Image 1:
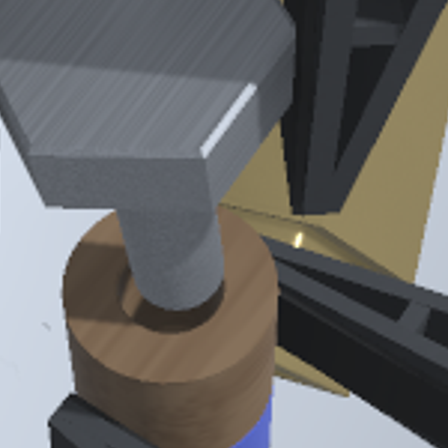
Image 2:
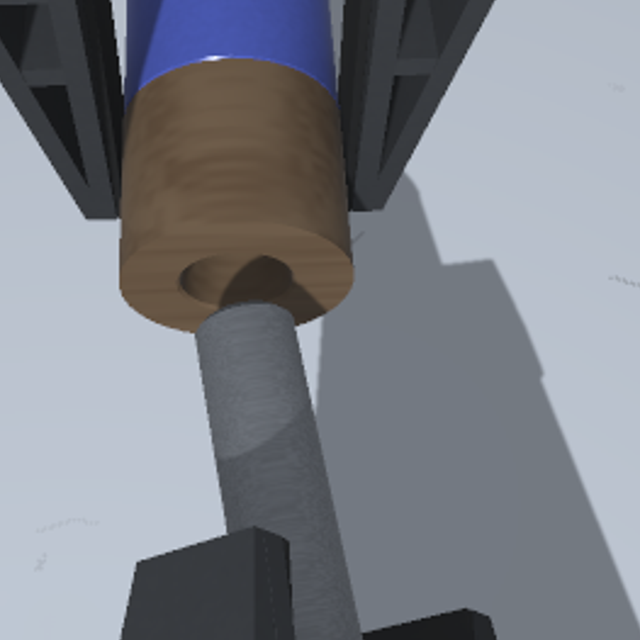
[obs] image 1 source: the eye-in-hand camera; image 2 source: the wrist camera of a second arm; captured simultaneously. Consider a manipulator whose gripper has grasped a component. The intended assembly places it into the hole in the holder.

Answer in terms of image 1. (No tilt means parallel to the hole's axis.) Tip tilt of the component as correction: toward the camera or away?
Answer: As correction, the tip should be tilted 7° toward the camera.
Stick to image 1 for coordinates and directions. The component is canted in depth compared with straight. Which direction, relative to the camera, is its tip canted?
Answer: Away from the camera
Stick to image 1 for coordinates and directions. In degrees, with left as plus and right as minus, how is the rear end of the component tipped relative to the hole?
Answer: +4°
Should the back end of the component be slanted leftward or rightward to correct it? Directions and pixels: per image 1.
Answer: It should be slanted rightward.
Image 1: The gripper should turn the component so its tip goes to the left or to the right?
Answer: So the tip goes to the left.
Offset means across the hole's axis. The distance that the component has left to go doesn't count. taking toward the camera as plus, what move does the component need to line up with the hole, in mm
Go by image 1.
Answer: -1.2 mm
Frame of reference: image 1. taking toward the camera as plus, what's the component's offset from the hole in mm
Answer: +1.2 mm
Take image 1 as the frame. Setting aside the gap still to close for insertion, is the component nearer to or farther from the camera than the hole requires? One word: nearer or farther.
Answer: nearer
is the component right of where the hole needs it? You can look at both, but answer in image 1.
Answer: yes
